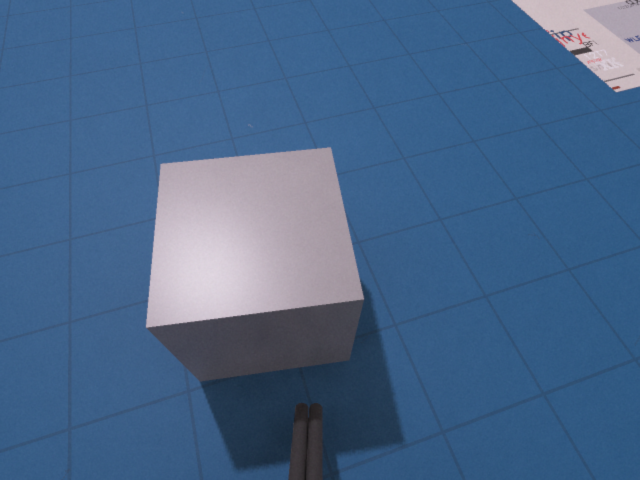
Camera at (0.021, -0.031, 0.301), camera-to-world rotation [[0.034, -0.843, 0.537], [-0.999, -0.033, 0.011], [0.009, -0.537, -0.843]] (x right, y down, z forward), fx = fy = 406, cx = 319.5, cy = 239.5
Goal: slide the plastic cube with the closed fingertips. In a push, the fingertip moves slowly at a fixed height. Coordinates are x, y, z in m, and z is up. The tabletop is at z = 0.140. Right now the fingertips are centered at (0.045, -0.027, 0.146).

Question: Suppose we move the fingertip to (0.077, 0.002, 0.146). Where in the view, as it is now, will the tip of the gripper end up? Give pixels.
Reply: (238, 328)

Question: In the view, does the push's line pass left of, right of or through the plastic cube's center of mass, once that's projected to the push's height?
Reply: Left of it

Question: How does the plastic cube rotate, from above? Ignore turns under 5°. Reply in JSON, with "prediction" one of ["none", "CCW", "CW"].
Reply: {"prediction": "CW"}

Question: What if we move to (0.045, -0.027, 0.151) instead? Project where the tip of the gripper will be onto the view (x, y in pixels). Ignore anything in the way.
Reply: (308, 417)
